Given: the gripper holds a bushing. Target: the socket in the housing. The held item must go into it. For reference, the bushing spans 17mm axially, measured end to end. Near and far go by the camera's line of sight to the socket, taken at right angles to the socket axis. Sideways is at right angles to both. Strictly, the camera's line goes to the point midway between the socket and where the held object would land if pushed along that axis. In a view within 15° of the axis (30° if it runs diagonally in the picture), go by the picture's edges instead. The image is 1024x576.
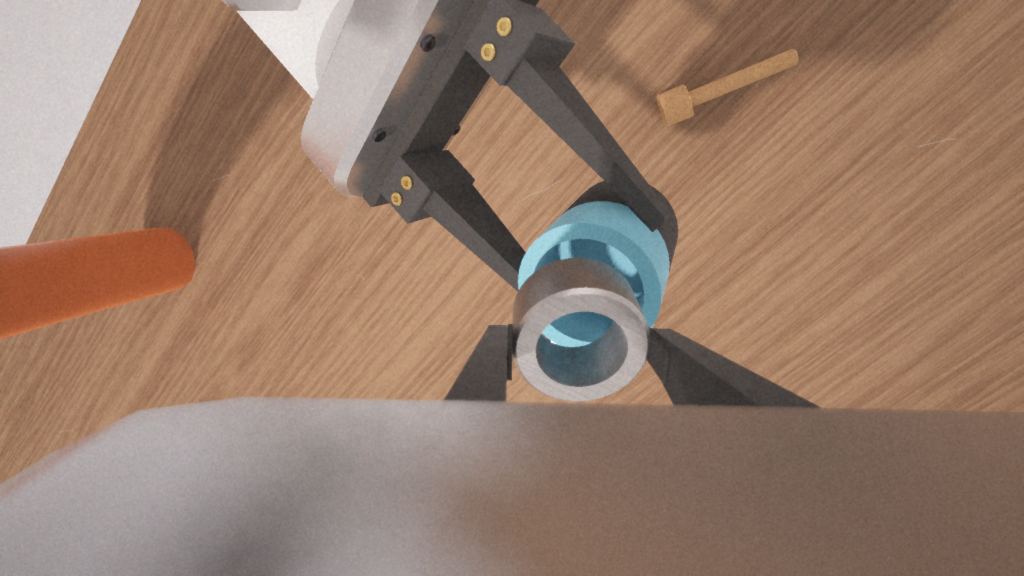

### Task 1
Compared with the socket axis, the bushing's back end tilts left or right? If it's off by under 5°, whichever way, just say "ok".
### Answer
Right
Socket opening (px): (585, 292)
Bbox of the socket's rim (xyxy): [532, 238, 644, 342]
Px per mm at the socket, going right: 3.5
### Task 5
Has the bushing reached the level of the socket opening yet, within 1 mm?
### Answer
No
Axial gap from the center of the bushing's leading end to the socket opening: 13.0 mm
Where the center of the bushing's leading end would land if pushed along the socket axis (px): (585, 292)
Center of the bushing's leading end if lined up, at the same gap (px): (573, 313)
